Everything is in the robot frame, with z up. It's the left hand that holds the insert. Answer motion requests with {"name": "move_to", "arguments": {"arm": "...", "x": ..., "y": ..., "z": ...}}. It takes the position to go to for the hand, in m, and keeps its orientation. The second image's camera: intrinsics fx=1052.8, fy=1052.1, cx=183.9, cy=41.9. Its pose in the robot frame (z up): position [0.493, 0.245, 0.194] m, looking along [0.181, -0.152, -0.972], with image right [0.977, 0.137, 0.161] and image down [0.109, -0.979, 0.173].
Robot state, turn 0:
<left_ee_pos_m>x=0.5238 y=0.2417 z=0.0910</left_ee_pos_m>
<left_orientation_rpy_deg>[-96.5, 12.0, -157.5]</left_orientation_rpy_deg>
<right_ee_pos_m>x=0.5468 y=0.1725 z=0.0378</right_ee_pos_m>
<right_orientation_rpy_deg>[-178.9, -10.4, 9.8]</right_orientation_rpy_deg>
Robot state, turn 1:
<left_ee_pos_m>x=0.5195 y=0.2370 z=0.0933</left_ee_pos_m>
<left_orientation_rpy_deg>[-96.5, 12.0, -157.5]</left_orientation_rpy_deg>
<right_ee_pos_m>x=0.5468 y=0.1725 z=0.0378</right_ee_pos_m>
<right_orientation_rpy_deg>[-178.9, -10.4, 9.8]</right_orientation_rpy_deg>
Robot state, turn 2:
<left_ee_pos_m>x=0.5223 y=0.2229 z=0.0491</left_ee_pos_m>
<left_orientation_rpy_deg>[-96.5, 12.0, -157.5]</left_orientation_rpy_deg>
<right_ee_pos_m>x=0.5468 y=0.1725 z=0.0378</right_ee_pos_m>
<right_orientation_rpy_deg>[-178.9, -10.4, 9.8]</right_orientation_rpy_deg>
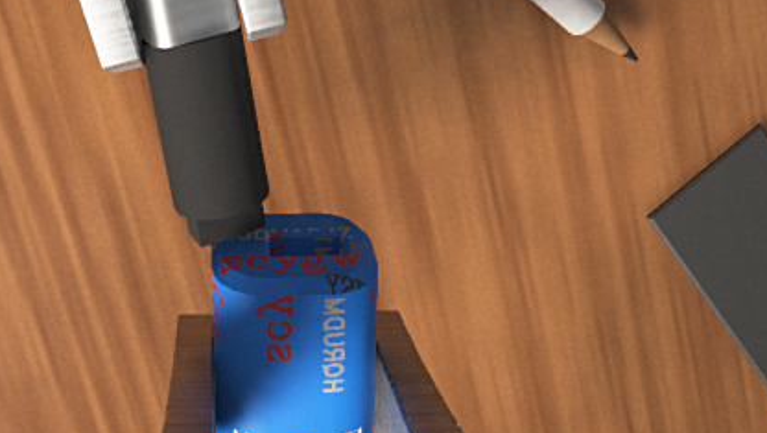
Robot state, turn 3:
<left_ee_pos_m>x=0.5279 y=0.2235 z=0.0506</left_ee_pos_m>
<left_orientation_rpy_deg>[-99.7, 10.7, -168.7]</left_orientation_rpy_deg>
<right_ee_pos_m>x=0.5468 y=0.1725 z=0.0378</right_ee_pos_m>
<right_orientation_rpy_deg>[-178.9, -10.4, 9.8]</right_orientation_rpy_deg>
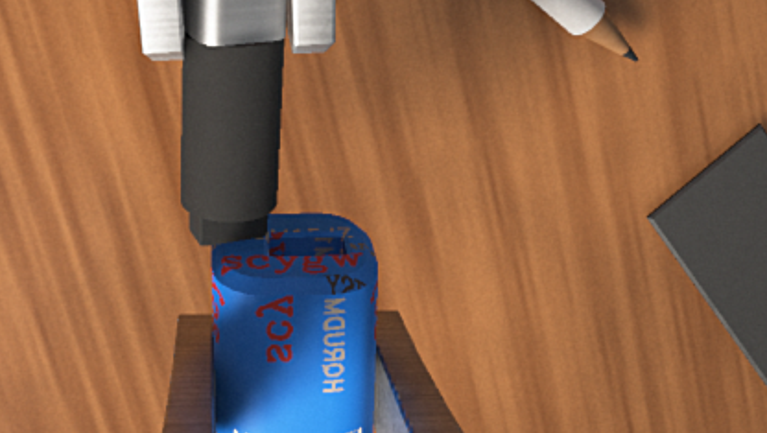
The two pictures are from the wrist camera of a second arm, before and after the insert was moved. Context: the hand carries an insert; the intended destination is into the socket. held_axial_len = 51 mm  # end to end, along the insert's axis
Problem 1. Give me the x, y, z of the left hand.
x=0.5279 y=0.2235 z=0.0506
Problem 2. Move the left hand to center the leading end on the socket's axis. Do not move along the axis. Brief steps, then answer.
Now at x=0.5279 y=0.2235 z=0.0506
Move by x=0.0108 y=0.0015 z=0.0045
x: 0.5279 + 0.0108 = 0.5387
y: 0.2235 + 0.0015 = 0.2250
z: 0.0506 + 0.0045 = 0.0551
=> {"name": "move_to", "arguments": {"arm": "left", "x": 0.5387, "y": 0.2250, "z": 0.0551}}
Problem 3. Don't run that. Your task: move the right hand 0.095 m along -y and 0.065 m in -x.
{"name": "move_to", "arguments": {"arm": "right", "x": 0.4818, "y": 0.0775, "z": 0.0378}}
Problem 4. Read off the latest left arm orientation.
[-99.7, 10.7, -168.7]
